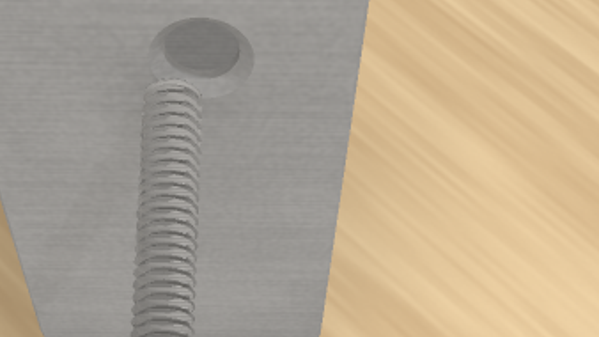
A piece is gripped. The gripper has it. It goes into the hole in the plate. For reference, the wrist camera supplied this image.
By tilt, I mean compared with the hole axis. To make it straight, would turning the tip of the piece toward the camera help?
No

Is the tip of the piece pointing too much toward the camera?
Yes

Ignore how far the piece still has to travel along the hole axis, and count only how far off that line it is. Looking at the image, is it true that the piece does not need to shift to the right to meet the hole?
No

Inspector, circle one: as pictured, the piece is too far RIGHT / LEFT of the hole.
Left

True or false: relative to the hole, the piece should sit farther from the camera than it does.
False

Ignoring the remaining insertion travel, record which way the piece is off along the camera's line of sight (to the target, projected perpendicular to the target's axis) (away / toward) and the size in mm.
Away, 4.2 mm

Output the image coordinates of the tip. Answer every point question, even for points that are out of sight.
(173, 94)

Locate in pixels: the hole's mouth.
(201, 59)

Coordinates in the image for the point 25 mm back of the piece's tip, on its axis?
(162, 333)

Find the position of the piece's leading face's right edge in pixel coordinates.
(202, 96)

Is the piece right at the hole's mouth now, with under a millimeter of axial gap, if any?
yes

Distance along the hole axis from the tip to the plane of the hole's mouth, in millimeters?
0.6 mm

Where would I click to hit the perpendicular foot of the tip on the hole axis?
(201, 64)

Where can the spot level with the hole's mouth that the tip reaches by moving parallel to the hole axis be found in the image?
(173, 90)

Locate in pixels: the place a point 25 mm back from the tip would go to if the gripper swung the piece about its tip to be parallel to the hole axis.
(163, 312)

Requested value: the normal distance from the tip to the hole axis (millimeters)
4.9 mm
